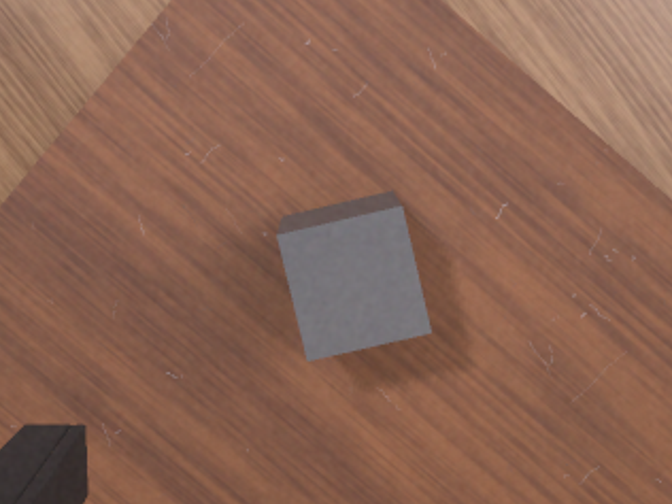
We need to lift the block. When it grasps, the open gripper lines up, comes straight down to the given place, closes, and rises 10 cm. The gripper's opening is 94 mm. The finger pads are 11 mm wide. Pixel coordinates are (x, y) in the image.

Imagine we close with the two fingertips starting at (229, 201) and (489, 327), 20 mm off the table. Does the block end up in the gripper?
Yes
